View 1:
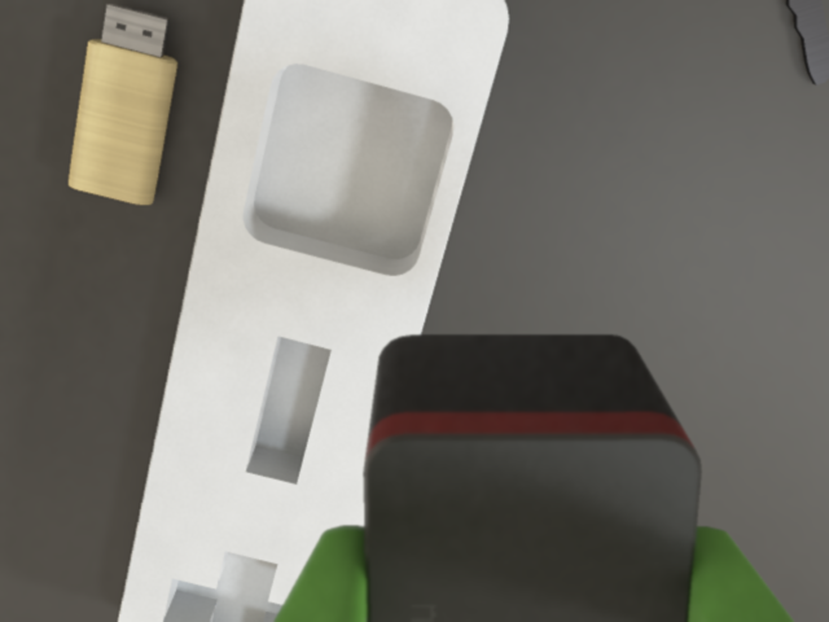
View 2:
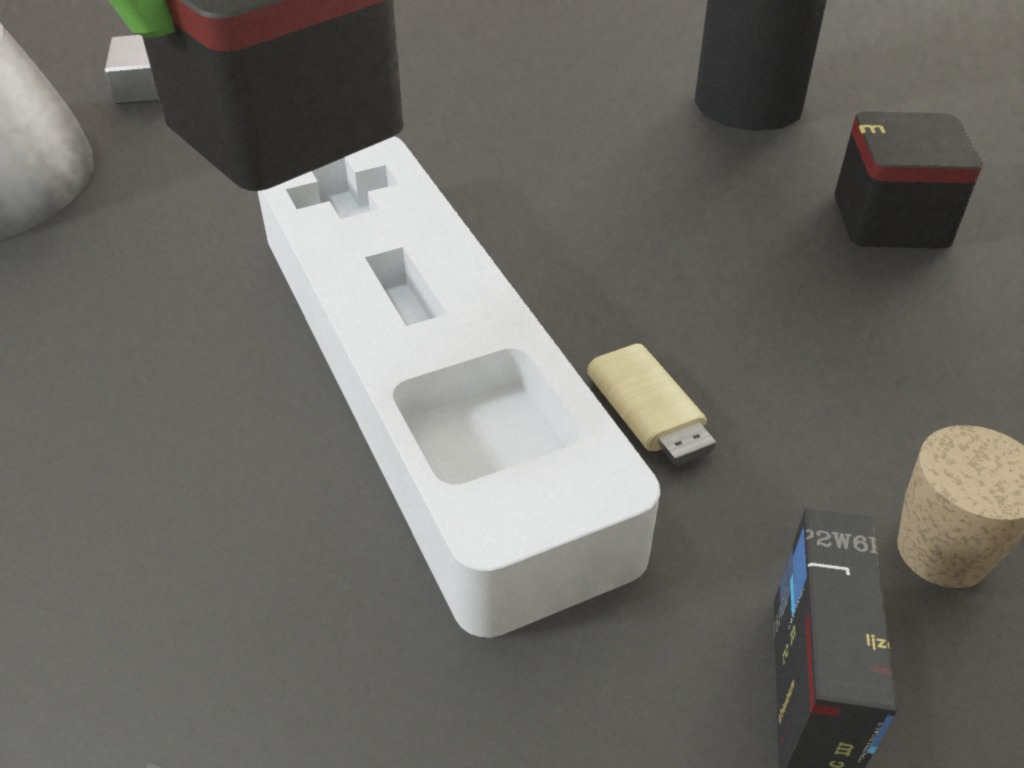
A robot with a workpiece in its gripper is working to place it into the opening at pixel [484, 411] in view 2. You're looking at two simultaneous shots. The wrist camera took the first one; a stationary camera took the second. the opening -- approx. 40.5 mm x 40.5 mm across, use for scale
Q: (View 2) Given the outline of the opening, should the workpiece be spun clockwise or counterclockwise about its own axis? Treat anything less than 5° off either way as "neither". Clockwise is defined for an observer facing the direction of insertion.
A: clockwise

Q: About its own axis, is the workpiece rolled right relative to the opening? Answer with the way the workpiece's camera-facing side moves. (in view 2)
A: yes

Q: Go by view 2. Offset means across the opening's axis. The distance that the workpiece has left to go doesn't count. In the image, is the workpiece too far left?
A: Yes

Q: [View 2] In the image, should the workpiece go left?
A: No

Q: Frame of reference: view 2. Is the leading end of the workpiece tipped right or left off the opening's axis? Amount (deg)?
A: 0°

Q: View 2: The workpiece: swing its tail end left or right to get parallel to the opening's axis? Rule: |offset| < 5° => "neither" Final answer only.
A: neither

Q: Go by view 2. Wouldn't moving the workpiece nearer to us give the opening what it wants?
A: Yes

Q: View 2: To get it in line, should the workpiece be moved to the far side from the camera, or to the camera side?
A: To the camera side, 6 mm.
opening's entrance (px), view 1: (346, 173)
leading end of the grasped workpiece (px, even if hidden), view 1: (506, 453)
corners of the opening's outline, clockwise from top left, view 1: (276, 56), (460, 107), (412, 282), (237, 236)
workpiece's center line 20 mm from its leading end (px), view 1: (518, 522)
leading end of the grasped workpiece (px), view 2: (284, 125)
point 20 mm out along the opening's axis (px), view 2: (483, 355)
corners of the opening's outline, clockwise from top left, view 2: (385, 386), (520, 343), (589, 439), (443, 491)
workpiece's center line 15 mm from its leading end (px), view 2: (272, 56)
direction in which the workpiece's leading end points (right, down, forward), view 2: [0.00, 0.71, 0.70]
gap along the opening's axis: 83 mm
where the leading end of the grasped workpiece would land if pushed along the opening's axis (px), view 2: (333, 409)
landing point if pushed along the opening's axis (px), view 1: (481, 288)
